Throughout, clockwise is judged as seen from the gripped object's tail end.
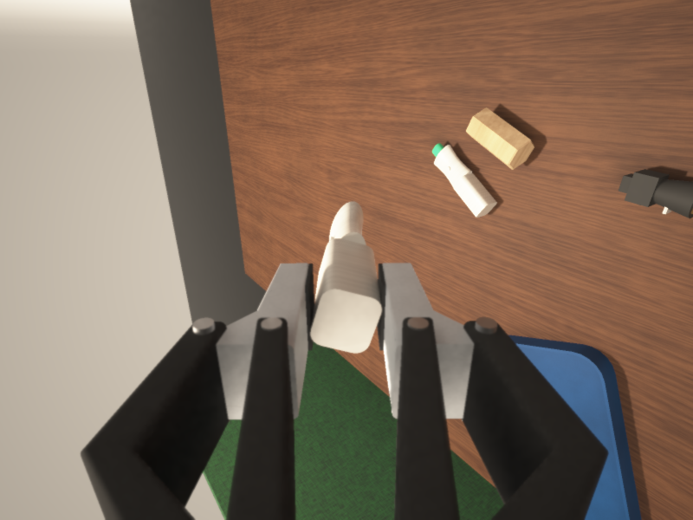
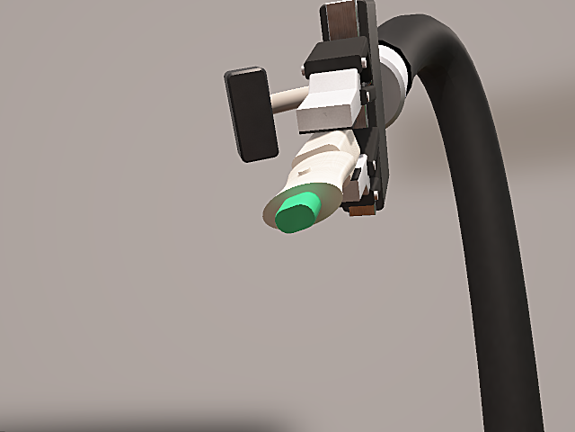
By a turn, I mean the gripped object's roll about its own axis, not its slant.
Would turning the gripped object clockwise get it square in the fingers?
No
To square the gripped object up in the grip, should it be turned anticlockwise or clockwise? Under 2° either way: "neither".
Anticlockwise
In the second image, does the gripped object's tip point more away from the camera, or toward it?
Toward
